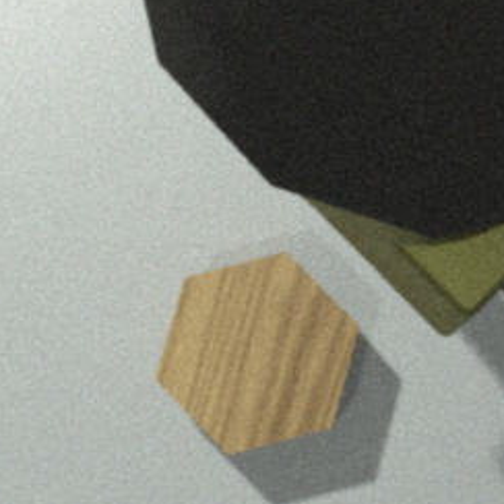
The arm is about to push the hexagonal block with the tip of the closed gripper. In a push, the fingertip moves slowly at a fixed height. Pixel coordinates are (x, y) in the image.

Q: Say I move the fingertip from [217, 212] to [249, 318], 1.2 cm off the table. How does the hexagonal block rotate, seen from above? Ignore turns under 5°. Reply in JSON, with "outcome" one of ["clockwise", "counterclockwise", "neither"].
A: {"outcome": "neither"}

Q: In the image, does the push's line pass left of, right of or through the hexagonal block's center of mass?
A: Through it

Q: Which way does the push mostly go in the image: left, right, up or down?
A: down
